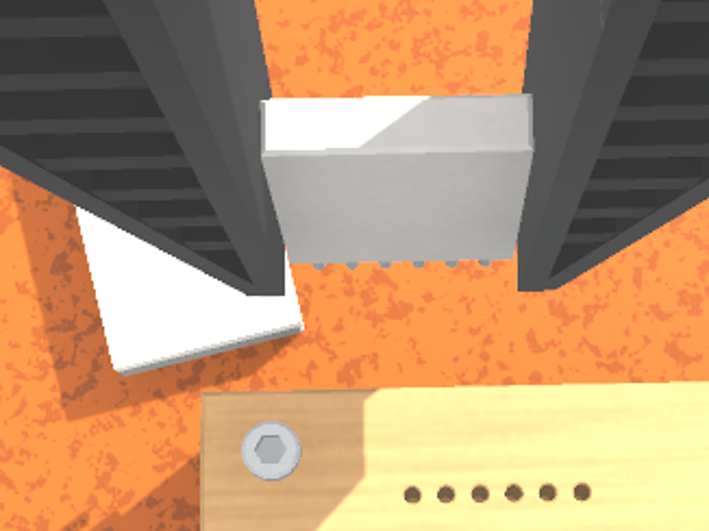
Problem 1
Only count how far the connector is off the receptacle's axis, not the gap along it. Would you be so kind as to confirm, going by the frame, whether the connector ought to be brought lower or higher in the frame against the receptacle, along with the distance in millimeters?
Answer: Lower, 17.9 mm
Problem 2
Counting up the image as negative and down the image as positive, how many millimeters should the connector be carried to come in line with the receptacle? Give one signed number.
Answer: +17.9 mm
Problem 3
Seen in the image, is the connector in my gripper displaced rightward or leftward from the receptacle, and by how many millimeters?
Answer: Leftward, 7.0 mm
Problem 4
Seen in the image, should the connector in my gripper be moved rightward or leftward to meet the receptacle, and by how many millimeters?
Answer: Rightward, 7.0 mm
